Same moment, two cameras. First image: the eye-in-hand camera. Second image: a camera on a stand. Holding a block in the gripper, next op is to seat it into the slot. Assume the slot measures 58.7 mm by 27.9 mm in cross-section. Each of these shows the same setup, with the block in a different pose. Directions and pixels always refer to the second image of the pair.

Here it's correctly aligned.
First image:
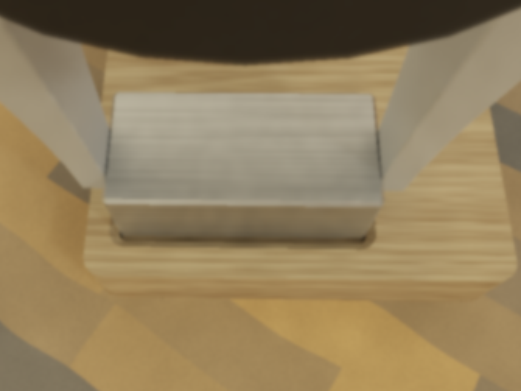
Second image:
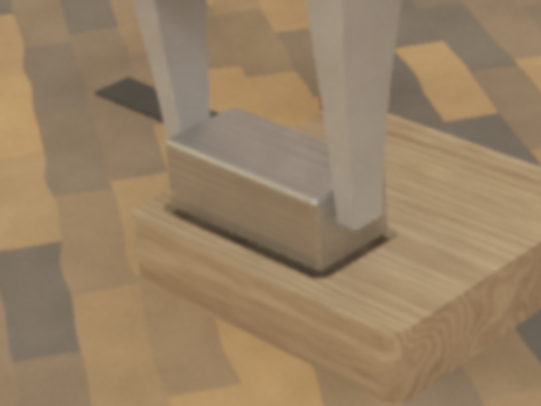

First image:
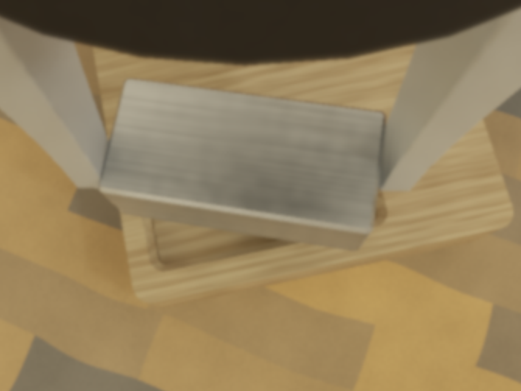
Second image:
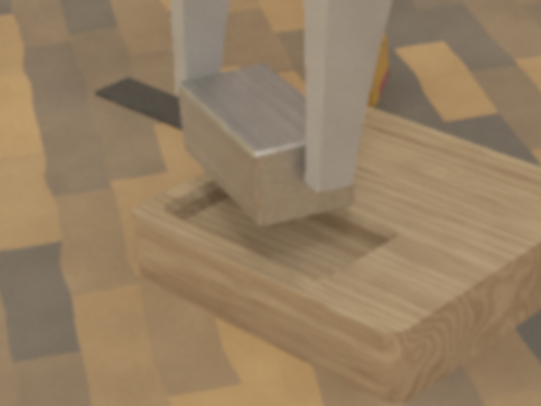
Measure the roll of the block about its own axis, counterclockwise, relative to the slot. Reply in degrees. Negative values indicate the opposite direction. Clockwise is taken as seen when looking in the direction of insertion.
-22
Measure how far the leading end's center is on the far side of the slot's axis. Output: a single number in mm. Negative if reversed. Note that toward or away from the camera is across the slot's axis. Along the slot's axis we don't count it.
+2
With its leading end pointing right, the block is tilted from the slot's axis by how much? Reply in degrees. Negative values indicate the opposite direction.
0
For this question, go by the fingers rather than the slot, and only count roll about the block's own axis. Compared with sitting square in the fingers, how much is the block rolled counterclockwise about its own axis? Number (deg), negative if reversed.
-9
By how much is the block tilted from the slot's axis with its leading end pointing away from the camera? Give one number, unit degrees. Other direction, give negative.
-3
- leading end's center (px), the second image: (266, 177)
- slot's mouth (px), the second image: (277, 220)
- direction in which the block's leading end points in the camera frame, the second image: [0.06, 0.90, 0.43]

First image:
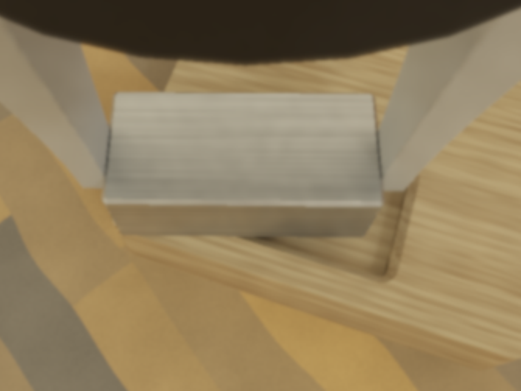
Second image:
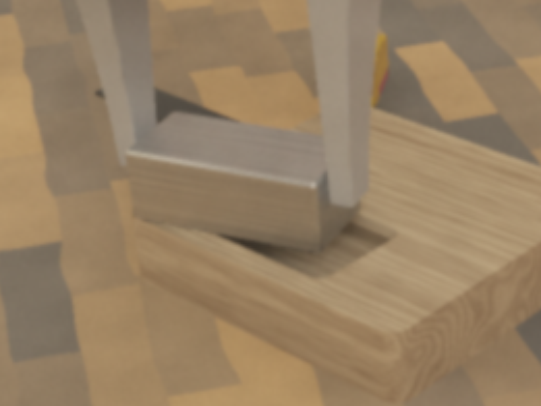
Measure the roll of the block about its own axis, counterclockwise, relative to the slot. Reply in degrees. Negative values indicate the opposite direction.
+18
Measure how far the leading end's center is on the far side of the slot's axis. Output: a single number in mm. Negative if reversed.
+5
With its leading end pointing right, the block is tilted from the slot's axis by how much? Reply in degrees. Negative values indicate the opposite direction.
0
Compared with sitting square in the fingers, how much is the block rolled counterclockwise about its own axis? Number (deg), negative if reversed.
0
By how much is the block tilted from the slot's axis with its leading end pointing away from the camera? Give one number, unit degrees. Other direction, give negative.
0
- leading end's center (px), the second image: (247, 214)
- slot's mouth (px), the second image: (277, 220)
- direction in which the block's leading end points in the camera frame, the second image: [0.06, 0.87, 0.48]

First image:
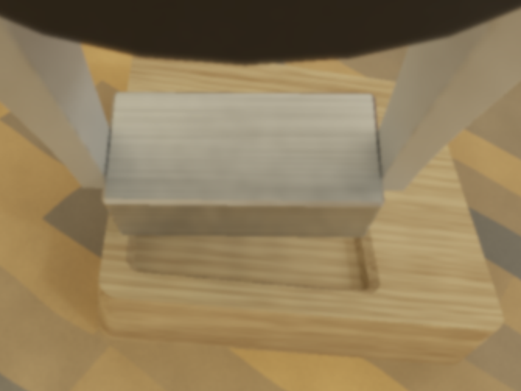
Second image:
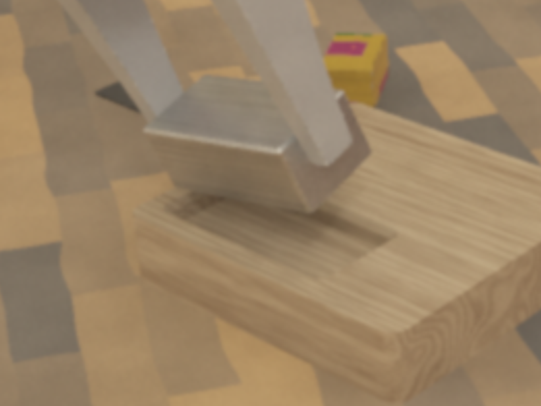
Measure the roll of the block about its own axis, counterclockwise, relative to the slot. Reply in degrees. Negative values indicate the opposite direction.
0
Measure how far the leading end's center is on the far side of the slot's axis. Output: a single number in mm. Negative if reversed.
+7
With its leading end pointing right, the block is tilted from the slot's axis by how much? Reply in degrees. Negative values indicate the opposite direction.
+20
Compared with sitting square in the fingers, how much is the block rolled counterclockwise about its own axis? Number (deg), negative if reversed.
0
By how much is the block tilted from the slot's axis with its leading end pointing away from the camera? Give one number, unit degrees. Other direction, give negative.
+2
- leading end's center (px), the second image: (271, 171)
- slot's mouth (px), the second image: (277, 220)
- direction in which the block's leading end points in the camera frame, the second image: [0.39, 0.77, 0.50]

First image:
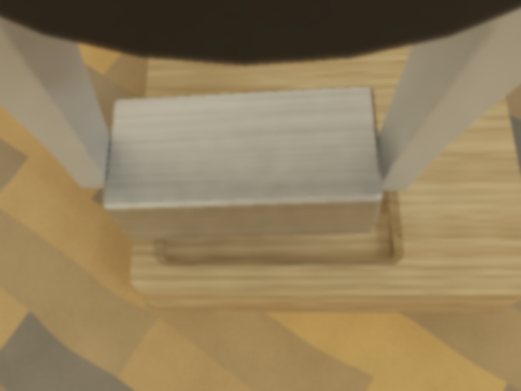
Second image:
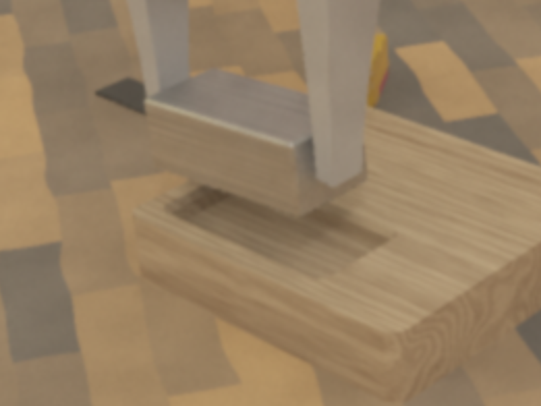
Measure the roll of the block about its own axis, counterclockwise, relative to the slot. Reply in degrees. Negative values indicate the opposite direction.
0
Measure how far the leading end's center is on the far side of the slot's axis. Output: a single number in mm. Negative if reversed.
+6
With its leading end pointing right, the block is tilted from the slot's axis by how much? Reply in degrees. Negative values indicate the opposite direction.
+2
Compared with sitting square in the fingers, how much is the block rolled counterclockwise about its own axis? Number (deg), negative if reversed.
0
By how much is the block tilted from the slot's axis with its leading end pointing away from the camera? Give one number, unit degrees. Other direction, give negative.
-3
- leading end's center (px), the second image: (259, 174)
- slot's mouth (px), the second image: (277, 220)
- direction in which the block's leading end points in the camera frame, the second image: [0.10, 0.89, 0.44]
